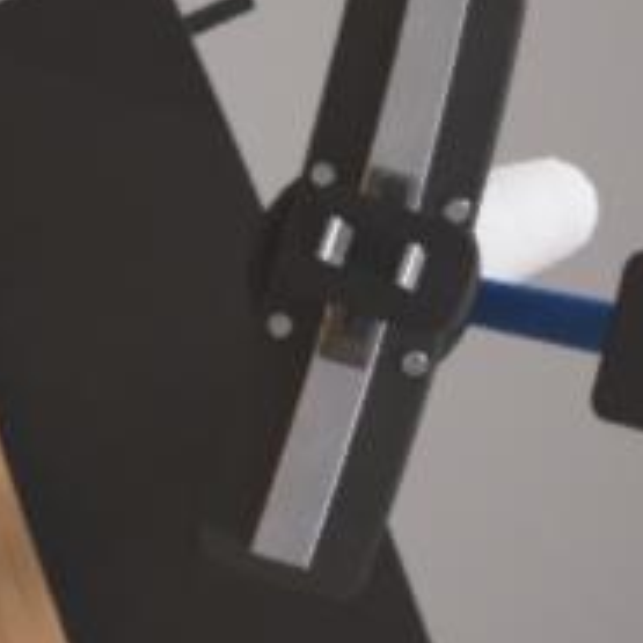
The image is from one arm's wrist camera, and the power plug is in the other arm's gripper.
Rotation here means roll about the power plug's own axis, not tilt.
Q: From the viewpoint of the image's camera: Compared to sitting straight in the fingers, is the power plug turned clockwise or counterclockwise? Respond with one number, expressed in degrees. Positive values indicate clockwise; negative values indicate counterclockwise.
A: 3
